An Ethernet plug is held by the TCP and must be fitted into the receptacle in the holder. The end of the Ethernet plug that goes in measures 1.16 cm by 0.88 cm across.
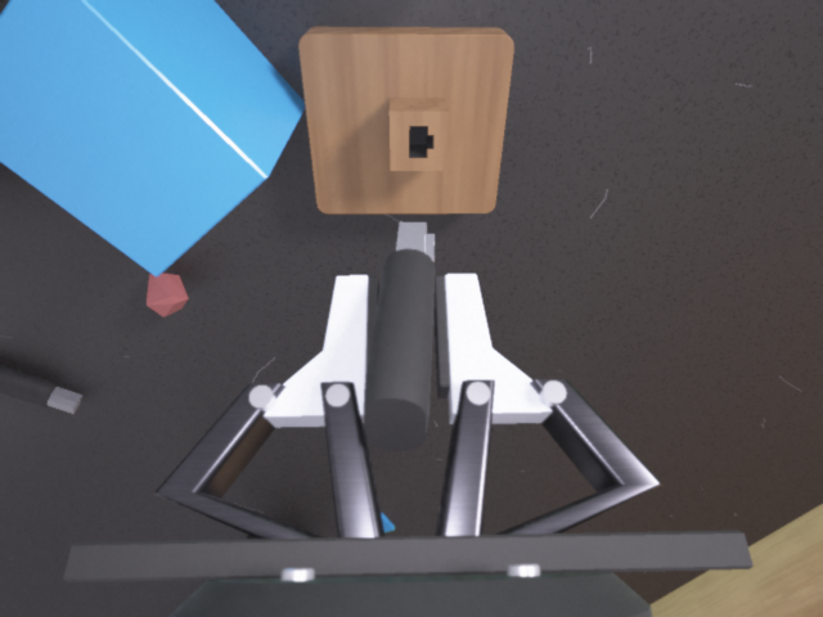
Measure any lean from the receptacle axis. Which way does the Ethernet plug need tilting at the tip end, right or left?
Left
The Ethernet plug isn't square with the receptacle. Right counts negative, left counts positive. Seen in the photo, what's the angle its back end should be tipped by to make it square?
-5°
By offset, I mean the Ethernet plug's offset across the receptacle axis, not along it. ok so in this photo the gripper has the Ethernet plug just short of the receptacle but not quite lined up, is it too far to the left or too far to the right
too far to the left
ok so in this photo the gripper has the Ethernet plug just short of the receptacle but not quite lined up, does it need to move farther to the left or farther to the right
farther to the right
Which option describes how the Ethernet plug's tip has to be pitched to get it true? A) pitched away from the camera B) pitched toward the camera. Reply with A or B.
A
